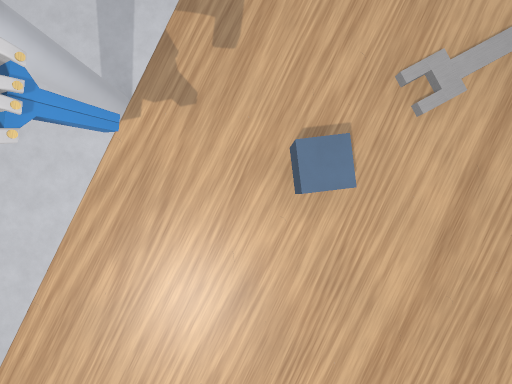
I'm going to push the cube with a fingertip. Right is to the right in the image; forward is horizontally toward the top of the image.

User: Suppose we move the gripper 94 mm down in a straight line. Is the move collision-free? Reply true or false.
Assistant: true
